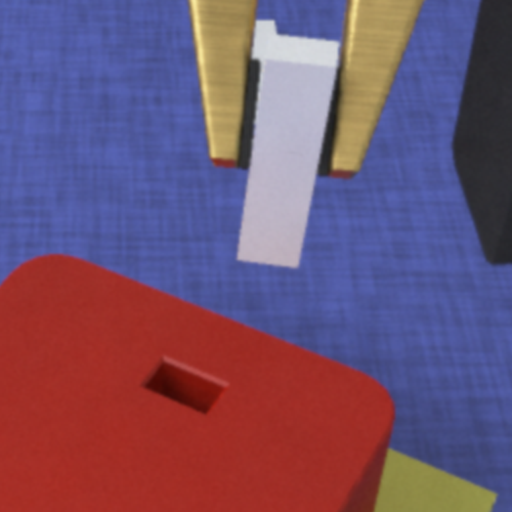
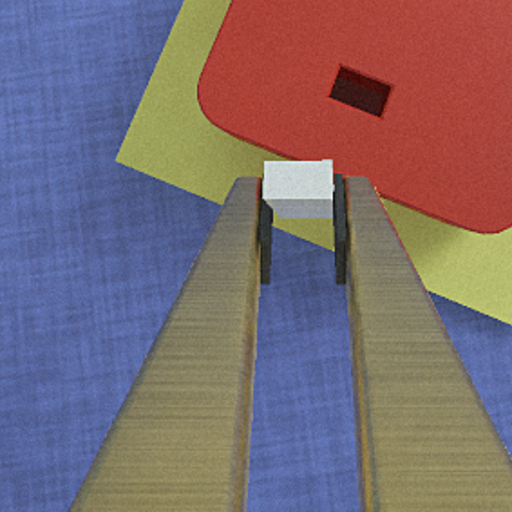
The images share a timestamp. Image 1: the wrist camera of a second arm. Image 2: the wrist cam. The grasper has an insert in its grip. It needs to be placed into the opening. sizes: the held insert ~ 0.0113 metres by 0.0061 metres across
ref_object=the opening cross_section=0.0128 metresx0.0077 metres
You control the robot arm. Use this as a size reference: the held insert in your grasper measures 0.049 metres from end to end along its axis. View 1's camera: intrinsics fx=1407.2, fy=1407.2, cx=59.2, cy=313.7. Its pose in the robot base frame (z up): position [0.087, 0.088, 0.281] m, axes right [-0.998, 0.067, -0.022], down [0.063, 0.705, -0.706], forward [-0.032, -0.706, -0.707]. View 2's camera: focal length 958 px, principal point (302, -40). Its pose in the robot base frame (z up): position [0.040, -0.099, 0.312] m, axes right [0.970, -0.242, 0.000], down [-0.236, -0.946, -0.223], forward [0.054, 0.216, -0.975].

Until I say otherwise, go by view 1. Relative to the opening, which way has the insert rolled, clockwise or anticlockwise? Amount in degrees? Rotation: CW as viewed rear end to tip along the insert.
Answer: anticlockwise, 22°
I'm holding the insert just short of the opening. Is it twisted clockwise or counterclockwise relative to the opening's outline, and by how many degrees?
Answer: Counterclockwise, 22 degrees.
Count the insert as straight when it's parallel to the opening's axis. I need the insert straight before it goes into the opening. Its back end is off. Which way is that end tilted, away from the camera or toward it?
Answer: Toward the camera.
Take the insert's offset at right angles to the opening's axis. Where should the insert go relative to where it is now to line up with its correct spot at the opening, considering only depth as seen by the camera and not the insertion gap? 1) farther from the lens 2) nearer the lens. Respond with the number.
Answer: 2
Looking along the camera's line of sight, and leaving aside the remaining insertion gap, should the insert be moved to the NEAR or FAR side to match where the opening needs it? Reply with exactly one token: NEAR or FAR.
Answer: NEAR
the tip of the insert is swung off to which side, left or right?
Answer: left
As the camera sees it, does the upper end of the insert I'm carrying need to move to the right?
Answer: No
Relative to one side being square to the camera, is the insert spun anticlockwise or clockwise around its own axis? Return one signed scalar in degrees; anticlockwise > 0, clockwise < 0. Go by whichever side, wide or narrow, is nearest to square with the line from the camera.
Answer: 2
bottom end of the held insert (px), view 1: (268, 251)
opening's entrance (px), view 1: (184, 384)
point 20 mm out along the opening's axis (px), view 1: (189, 306)
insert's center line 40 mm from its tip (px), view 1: (295, 91)
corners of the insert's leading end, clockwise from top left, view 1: (240, 235), (300, 243), (297, 267), (237, 259)
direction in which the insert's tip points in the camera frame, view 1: [0.00, 0.63, 0.78]
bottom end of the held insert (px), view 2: (307, 203)
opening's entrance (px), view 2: (360, 91)
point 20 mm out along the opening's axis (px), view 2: (366, 83)
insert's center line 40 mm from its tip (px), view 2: (299, 184)
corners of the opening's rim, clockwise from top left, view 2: (340, 66), (392, 86), (380, 117), (328, 97)
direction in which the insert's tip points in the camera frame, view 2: [0.04, 0.32, 0.95]
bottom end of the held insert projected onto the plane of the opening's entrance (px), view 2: (306, 202)
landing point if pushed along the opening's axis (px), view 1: (263, 298)
